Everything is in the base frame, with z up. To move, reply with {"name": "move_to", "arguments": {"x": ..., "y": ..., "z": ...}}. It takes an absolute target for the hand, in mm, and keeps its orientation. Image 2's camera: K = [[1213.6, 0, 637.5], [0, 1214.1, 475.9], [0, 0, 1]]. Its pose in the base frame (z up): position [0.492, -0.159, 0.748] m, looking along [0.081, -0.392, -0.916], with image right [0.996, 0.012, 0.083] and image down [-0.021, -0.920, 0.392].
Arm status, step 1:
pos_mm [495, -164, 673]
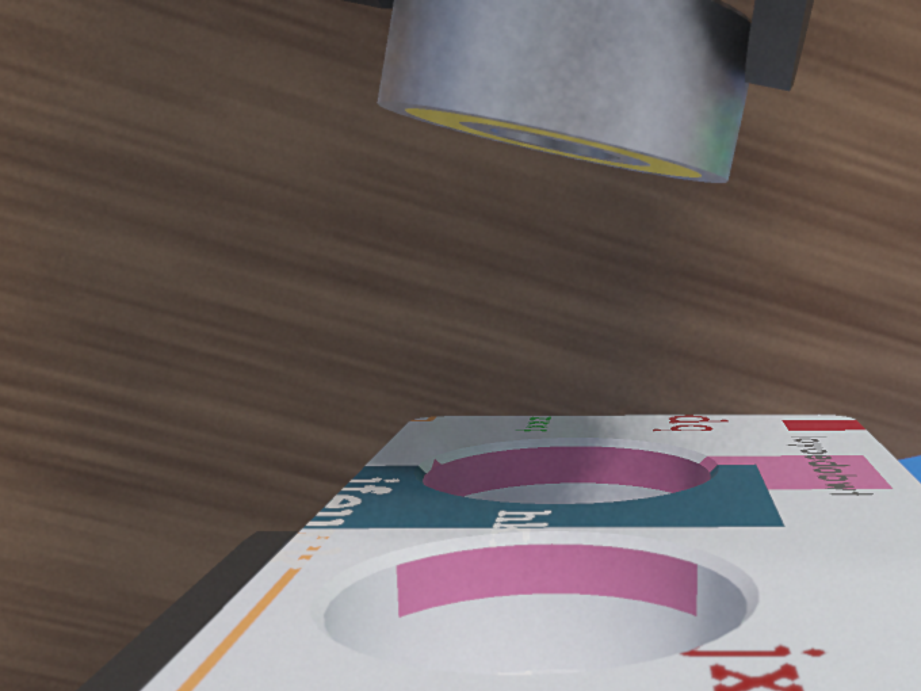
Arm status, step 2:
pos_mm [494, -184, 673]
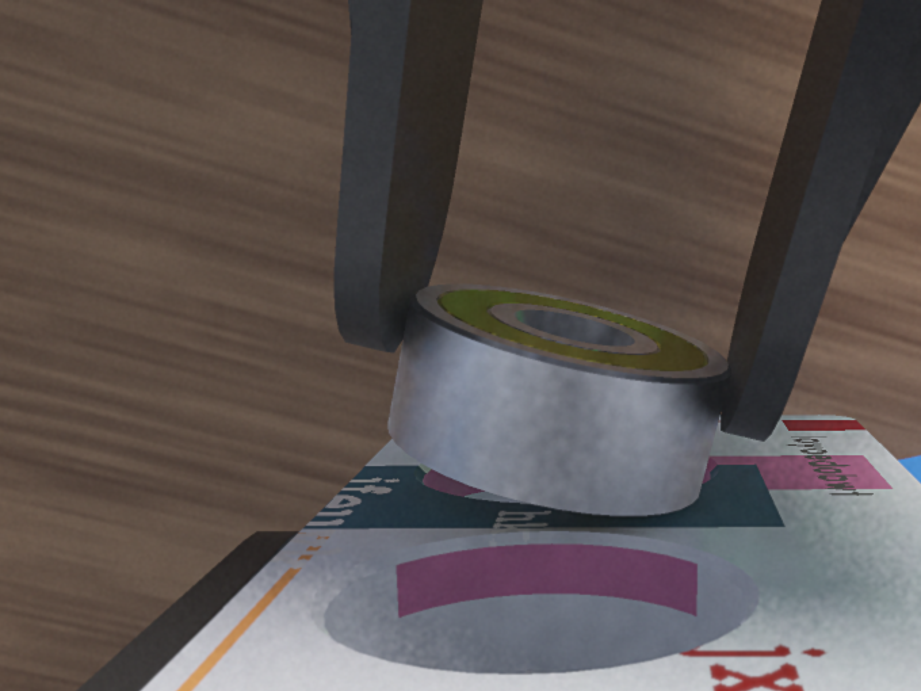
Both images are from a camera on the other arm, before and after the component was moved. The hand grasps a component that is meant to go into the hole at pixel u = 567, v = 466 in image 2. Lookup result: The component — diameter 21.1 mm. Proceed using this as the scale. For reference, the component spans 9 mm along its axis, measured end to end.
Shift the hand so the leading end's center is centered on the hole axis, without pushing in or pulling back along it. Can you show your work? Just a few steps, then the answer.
Now at [494, -184, 673]
Move by [2, -2, -10]
x: 494 + 2 = 496
y: -184 - 2 = -186
z: 673 - 10 = 663
=> {"name": "move_to", "arguments": {"x": 496, "y": -186, "z": 663}}
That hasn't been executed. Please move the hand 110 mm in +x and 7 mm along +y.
{"name": "move_to", "arguments": {"x": 604, "y": -177, "z": 673}}
